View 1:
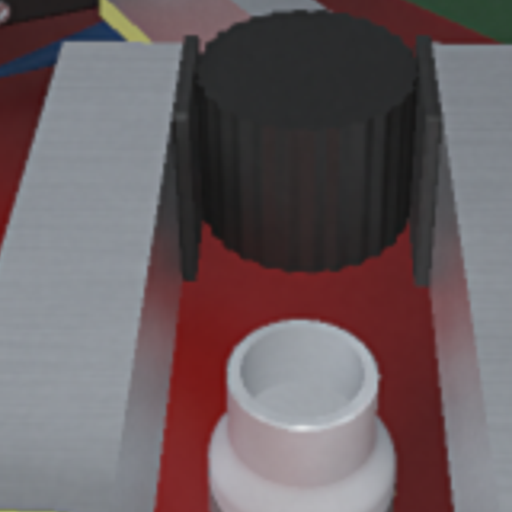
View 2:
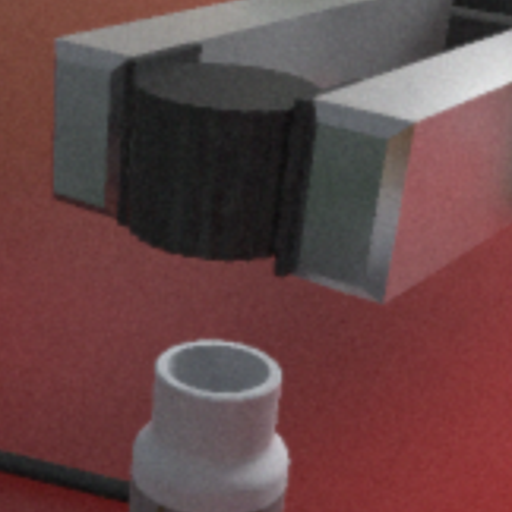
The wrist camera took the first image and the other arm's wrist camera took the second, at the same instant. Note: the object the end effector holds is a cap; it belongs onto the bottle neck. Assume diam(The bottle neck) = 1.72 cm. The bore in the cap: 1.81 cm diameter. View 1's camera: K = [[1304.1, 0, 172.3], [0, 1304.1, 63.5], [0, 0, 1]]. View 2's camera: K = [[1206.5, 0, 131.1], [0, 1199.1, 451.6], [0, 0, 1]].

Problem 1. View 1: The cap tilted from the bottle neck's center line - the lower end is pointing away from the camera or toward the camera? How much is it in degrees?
Away, 1°

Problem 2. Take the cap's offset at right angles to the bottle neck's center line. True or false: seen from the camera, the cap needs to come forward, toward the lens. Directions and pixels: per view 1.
True

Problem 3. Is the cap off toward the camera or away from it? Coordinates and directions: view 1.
away

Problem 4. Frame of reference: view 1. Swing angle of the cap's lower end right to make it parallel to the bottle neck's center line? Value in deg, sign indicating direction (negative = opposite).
0

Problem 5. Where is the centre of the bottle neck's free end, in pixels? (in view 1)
[302, 370]

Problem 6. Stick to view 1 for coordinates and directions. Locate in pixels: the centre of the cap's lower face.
[305, 203]

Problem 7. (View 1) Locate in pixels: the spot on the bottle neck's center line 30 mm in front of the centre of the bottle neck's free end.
[303, 156]

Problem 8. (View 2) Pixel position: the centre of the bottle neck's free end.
[218, 368]

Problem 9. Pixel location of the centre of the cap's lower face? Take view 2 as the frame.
[214, 228]

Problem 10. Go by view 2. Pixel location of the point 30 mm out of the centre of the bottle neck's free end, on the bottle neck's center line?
[237, 152]

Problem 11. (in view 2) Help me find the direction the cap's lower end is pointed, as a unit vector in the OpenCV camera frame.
[-0.06, 0.86, 0.51]

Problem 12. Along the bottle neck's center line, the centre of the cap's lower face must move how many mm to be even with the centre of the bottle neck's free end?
21 mm

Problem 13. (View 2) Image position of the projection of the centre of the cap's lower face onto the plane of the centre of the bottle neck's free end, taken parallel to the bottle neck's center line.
[202, 376]

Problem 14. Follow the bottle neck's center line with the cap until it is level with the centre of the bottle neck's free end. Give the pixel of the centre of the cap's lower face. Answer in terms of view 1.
[303, 348]
